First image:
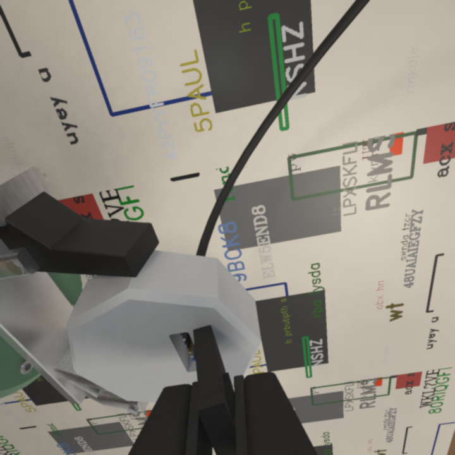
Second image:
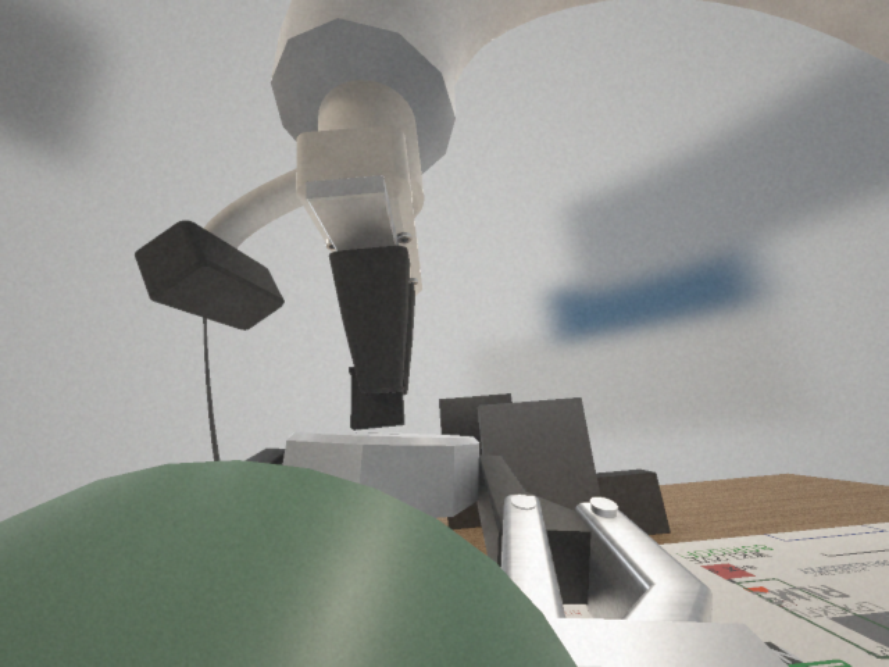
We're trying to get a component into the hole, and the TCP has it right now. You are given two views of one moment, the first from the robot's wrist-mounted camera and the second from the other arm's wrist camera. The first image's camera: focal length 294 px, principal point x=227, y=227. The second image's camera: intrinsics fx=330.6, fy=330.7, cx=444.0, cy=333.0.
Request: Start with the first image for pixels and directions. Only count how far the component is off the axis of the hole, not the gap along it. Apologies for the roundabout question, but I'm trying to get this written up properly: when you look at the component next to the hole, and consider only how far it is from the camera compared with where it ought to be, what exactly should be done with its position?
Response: Move it farther from the camera
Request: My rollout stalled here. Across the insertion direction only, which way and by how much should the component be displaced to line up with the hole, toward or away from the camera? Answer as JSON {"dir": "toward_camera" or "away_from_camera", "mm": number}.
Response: {"dir": "away_from_camera", "mm": 4.3}
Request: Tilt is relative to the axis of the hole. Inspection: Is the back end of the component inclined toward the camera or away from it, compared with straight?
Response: The back end is inclined 9.8° toward the camera.
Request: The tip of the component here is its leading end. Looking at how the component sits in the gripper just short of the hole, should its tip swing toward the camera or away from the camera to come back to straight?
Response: Its tip should swing 9.8° toward the camera.
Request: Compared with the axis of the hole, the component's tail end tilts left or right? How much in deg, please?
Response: Right, 6.7°
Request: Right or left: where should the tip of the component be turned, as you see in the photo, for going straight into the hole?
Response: right
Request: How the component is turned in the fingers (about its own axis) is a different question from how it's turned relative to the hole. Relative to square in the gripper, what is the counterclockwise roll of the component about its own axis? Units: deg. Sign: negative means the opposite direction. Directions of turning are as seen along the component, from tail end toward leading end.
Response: 0.6
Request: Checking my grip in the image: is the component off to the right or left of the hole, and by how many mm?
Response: Right, 5.6 mm
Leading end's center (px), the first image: x=209, y=350
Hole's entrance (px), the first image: x=187, y=353
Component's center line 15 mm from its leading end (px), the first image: x=218, y=407
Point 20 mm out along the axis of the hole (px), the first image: x=180, y=441
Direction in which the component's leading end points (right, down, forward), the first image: [-0.17, -0.42, 0.89]
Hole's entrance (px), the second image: x=382, y=433
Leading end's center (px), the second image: x=378, y=426
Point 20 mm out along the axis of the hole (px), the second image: x=387, y=367
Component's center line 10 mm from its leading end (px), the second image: x=377, y=396
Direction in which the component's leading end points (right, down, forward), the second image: [0.10, 0.90, -0.42]
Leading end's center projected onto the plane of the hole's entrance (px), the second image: x=377, y=432
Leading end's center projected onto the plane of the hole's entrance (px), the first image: x=209, y=343
